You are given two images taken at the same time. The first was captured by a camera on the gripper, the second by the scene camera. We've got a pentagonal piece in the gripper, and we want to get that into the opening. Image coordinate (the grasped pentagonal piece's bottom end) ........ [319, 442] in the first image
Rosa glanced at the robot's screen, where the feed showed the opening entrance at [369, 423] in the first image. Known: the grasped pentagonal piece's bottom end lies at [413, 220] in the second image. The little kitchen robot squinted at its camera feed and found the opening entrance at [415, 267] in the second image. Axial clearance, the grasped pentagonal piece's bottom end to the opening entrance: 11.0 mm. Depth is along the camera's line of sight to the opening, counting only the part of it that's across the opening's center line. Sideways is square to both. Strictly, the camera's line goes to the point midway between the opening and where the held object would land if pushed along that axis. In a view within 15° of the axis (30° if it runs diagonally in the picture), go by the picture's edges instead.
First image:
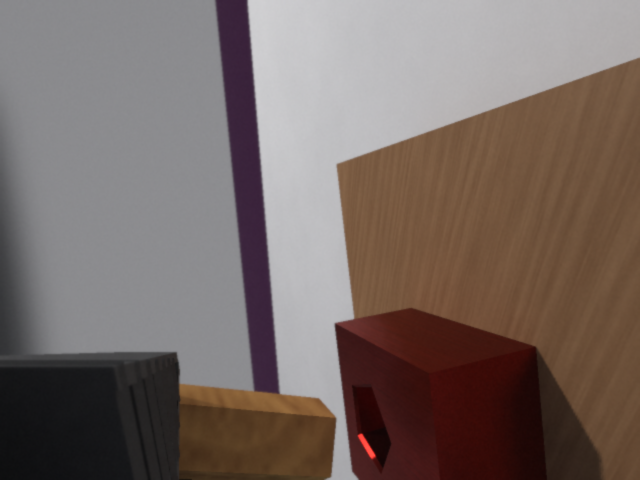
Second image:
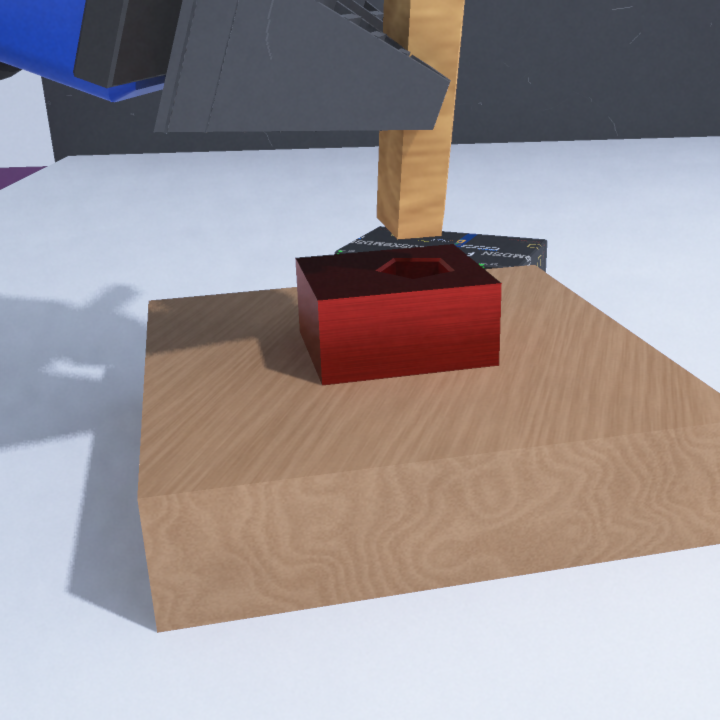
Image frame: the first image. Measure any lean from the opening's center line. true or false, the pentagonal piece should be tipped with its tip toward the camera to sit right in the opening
true
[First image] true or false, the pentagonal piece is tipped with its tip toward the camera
false
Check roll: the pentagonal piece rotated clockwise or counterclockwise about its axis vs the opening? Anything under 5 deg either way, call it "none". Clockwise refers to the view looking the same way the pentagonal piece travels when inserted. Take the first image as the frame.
Clockwise
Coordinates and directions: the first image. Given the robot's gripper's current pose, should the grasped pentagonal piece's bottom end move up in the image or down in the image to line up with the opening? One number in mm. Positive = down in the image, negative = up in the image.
-0.9
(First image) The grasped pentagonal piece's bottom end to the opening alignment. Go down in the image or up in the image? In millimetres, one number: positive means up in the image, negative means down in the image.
0.9
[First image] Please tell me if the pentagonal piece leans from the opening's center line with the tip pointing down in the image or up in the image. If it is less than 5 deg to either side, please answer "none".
Down
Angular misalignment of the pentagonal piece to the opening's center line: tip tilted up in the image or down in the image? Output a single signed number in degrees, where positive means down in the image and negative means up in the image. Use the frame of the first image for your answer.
17
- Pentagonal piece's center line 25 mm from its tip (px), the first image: [190, 433]
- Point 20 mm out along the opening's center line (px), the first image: [273, 450]
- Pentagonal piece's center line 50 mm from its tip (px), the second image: [427, 2]
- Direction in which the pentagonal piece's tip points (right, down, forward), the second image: [-0.02, 0.75, 0.66]
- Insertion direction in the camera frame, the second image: [0.03, 0.93, 0.38]
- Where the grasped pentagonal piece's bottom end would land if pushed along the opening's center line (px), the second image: [413, 266]
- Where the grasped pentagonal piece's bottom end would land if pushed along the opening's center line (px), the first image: [370, 428]
